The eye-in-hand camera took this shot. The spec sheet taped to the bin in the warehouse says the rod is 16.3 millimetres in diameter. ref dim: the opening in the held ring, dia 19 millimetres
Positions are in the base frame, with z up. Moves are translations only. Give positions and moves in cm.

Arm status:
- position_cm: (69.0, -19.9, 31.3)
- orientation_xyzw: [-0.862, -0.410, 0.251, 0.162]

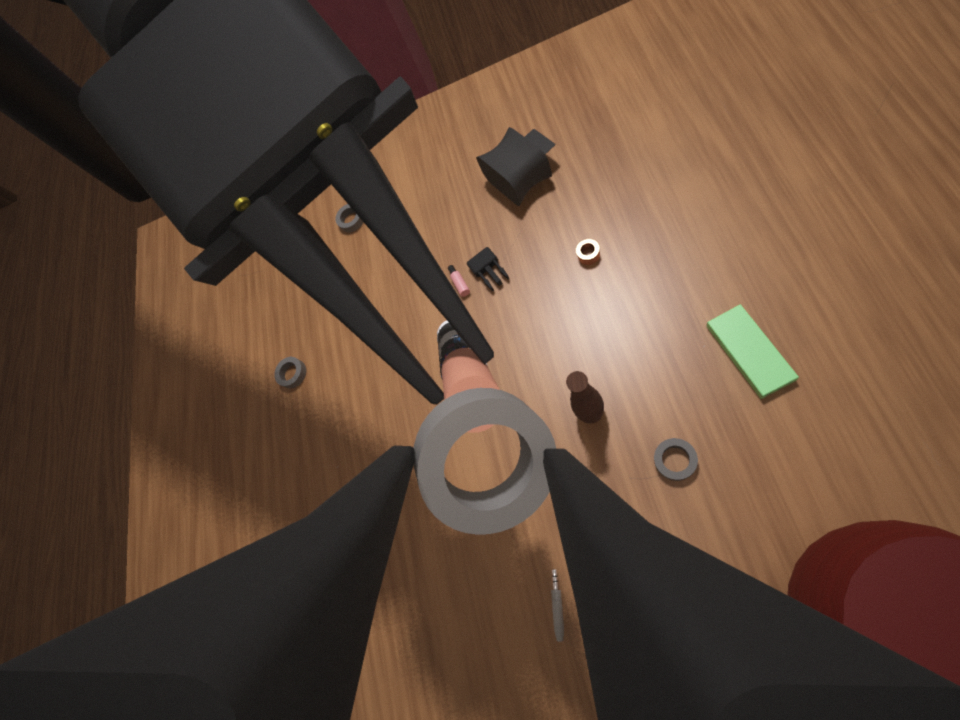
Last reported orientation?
[-0.862, -0.410, 0.251, 0.162]
